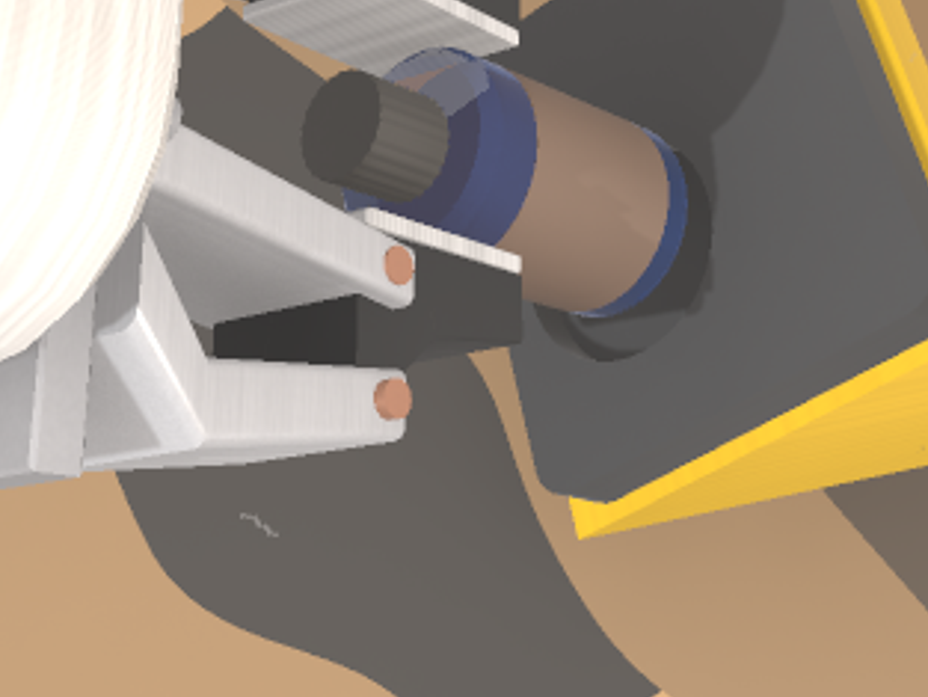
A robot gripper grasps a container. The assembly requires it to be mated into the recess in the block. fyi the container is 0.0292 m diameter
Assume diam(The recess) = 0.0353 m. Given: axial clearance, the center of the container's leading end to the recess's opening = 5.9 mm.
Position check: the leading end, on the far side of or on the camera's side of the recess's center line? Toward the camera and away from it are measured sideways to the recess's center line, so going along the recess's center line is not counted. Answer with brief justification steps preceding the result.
Leading end at [616, 222], recess at [616, 247]
Gap along the axis ≈ 5.9 mm
Pushed straight in, it lands at [639, 232]
Its miss has a component of 15.4 px towards the camera
Scale that way ≈ 5.02 px/mm
Offset = 15.4 / 5.02 = 3.1 mm
So: Camera's side

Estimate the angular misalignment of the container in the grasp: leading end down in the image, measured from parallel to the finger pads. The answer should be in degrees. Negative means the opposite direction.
+1

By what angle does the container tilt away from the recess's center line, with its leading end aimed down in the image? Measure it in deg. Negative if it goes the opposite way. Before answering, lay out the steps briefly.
Leading end at [616, 222]
50 mm back along its center line: [372, 136]
If it were straight, that would be at [379, 124]
The difference has a component of 13.7 px down in the image
At about 7.89 px/mm, that's 13.7 / 7.89 = 1.7 mm
Its rear end leans asin(1.7 / 50) = 2° that way, so its leading end points up in the image
So: -2

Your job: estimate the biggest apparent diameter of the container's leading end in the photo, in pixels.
168 px

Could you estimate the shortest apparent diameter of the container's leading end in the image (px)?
126 px

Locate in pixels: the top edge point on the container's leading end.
[646, 143]

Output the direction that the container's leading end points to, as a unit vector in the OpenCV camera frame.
[0.61, 0.27, 0.74]

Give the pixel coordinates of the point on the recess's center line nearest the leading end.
[593, 238]
